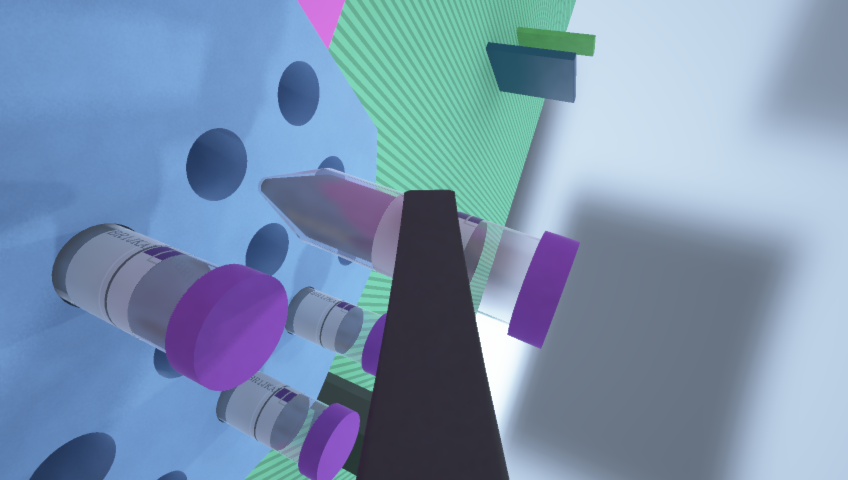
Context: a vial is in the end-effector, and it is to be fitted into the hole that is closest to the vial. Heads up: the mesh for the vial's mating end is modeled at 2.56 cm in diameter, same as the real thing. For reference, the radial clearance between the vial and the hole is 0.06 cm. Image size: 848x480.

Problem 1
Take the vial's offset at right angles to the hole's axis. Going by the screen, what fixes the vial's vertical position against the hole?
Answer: Bring it higher
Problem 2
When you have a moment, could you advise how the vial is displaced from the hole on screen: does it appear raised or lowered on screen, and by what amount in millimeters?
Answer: Lowered, 2.3 mm
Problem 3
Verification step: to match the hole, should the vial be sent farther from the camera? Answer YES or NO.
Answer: YES
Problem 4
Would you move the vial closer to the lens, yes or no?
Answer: No
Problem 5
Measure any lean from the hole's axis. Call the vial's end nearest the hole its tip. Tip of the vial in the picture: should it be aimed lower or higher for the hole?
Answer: lower
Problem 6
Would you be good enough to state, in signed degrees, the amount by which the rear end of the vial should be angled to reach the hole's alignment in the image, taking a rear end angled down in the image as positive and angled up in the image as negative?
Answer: -3°
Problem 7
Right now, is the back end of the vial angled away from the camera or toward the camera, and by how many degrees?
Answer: Away from the camera, 2 degrees
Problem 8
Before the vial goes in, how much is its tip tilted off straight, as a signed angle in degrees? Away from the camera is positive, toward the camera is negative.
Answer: -2°
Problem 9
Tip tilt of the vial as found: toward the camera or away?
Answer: As found, the tip is tilted 2° toward the camera.
